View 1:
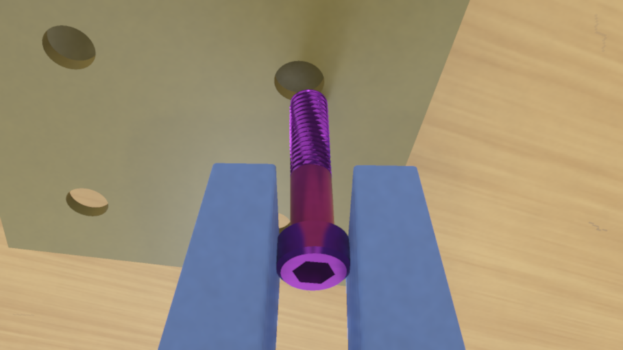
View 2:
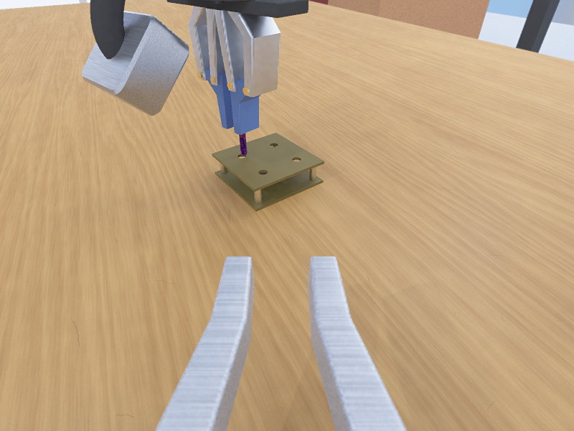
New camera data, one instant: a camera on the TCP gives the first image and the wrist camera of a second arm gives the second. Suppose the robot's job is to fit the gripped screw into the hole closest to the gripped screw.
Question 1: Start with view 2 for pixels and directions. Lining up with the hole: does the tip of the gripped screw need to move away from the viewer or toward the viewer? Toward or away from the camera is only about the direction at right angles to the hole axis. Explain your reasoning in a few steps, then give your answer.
View 2: tip at (244, 153), hole at (241, 156)
View 1: tip at (308, 102), hole at (299, 81)
Let g be the gap along the axis, d the offset away from view 2's camera, and s the offset to the right in view 2
s ≈ 1.8 mm
In view 2 it looks 1.6 mm out along the axis: 0.88 g + 0.47 d = 1.6
In view 1 it looks 1.4 mm across the axis (right is positive): 0.82 d - 0.57 s = 1.4
Solving: g = 0.2 mm, d = 3.0 mm
Answer: Toward
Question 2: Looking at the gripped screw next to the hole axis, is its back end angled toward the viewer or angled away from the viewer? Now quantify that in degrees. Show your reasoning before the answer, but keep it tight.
Tip at (244, 153)
10 mm back along its center line: (242, 140)
If it were straight, that would be at (242, 141)
The difference has a component of 0.3 px away from the viewer
At about 0.62 px/mm, that's 0.3 / 0.62 = 0.5 mm
Its back end leans asin(0.5 / 10) = 3° that way, so its tip points toward the viewer
Answer: 3° away
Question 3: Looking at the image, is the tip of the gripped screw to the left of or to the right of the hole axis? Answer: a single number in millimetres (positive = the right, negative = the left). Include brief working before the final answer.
Tip at (244, 153), hole at (241, 156)
Gap along the axis ≈ 0.3 mm
Pushed straight in, it lands at (244, 154)
Its miss has a component of 2.5 px to the right
Scale that way ≈ 1.36 px/mm
Offset = 2.5 / 1.36 = 1.8 mm
Answer: 1.8
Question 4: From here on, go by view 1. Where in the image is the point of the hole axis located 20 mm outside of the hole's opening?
(293, 196)
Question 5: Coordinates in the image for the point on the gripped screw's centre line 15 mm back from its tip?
(311, 189)
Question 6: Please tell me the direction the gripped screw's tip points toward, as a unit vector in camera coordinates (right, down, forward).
[-0.01, -0.74, 0.68]
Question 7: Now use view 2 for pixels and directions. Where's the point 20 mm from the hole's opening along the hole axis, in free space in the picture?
(239, 130)
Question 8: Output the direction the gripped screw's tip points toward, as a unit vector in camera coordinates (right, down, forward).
[0.02, 0.81, 0.58]
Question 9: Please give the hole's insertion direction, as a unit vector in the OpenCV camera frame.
[0.02, 0.78, 0.62]
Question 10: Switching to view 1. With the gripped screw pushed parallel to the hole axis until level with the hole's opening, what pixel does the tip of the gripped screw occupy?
(308, 101)
